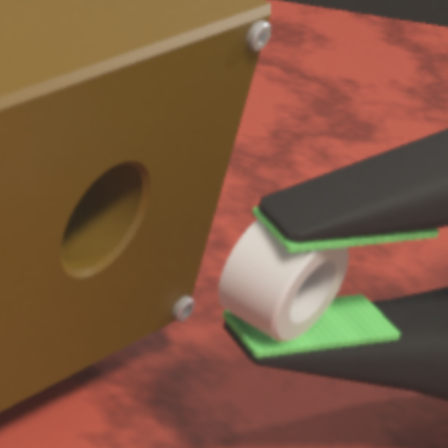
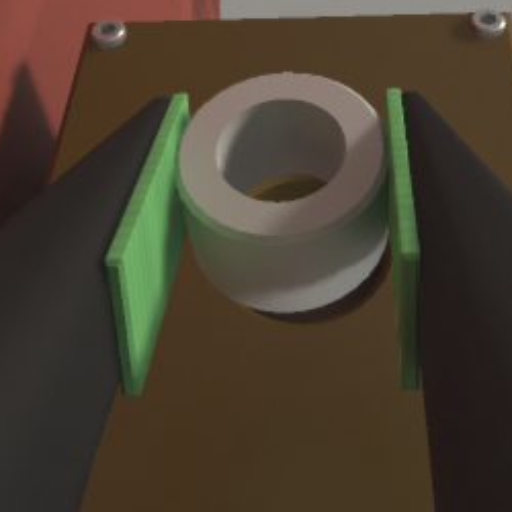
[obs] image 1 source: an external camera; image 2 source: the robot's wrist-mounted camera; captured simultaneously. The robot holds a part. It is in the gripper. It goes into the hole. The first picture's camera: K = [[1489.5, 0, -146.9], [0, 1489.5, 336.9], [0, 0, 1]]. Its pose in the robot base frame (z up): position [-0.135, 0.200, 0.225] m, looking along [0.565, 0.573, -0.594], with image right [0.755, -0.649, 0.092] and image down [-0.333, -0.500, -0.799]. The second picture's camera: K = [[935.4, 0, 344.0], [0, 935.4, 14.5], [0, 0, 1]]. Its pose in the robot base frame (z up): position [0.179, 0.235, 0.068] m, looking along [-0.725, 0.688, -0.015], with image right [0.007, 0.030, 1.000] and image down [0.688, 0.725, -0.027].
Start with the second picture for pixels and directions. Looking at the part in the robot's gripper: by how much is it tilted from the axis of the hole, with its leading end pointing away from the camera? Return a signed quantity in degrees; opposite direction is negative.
0
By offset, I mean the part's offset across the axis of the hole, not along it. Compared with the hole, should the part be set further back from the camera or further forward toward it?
Further back
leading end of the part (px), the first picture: (256, 259)
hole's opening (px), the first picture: (106, 220)
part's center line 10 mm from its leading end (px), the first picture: (295, 281)
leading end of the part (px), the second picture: (290, 221)
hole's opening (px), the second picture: (303, 242)
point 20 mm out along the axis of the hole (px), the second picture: (294, 164)
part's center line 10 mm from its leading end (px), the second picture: (284, 172)
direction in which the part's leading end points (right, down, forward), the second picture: [0.03, 0.72, 0.69]
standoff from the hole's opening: 28.8 mm
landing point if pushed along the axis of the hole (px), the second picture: (304, 335)
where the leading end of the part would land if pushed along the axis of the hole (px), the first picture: (152, 198)
